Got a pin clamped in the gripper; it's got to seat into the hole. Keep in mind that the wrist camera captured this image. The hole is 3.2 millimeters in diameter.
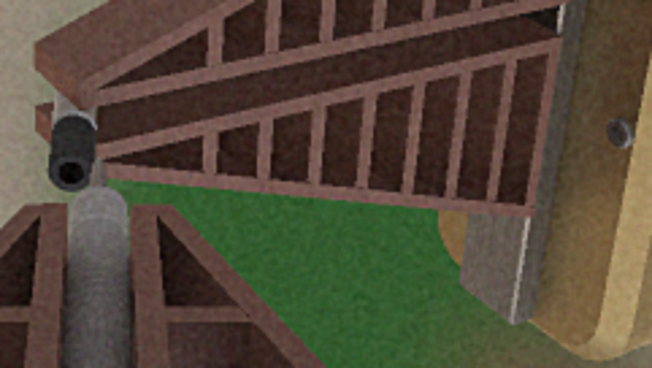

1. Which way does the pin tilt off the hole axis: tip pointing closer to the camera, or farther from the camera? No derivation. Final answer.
farther
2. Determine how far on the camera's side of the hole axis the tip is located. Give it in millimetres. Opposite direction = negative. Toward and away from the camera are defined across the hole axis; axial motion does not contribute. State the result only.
6
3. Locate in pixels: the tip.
x=99, y=158
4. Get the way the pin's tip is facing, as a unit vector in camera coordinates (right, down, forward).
[-0.04, -0.29, 0.96]
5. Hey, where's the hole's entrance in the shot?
x=71, y=173
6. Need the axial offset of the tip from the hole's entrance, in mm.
7
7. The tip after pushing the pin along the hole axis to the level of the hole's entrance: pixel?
x=100, y=129
